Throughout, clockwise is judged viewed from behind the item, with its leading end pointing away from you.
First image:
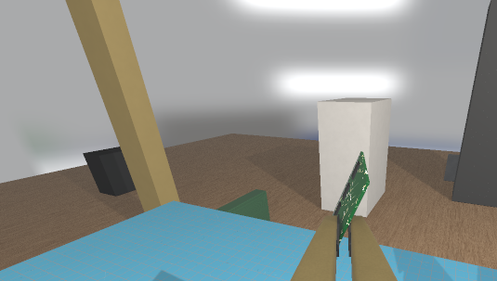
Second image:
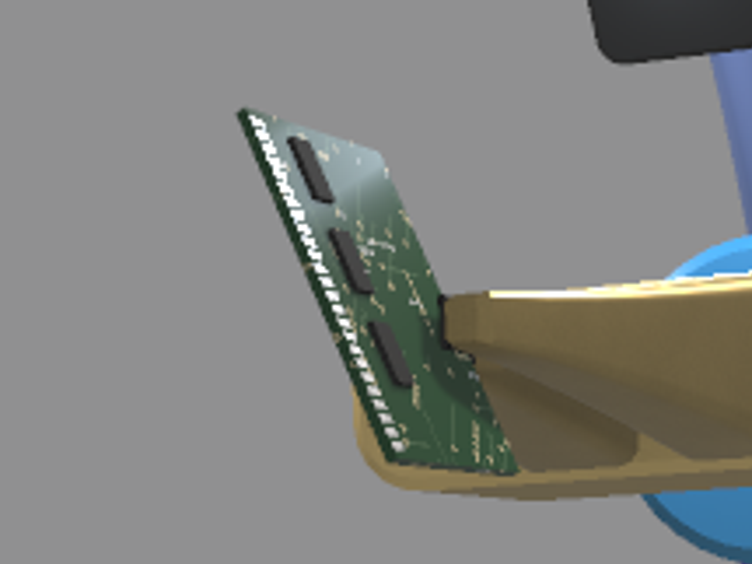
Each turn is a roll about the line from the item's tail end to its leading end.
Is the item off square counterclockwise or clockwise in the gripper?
Clockwise
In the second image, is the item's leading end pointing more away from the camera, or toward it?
Toward
